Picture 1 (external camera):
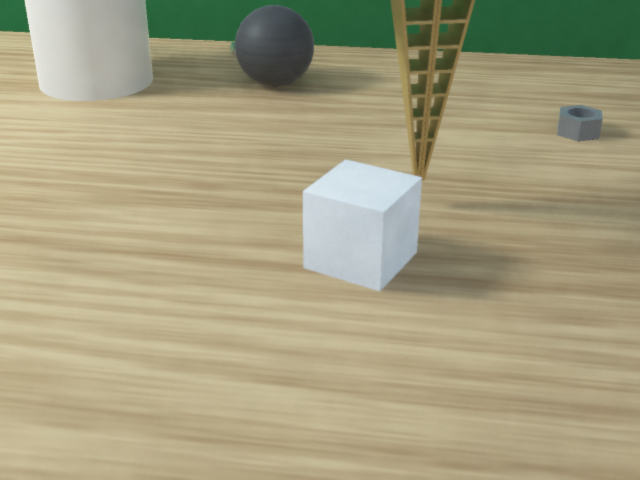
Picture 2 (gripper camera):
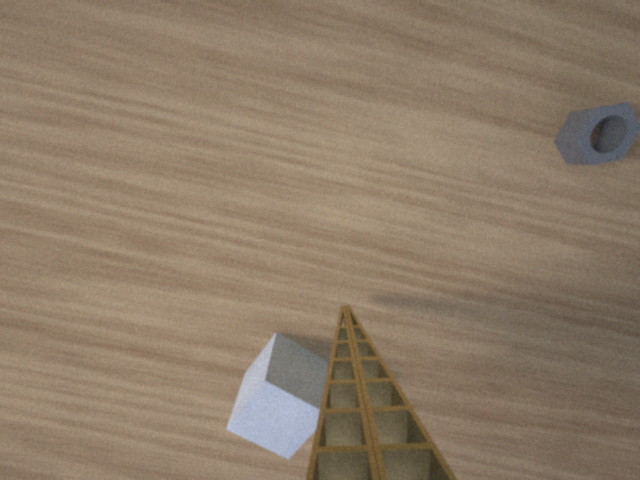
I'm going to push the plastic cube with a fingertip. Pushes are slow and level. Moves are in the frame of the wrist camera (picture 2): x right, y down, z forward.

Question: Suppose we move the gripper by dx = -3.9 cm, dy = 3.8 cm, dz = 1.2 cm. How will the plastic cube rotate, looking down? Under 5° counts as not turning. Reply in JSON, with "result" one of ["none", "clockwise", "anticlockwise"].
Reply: {"result": "anticlockwise"}
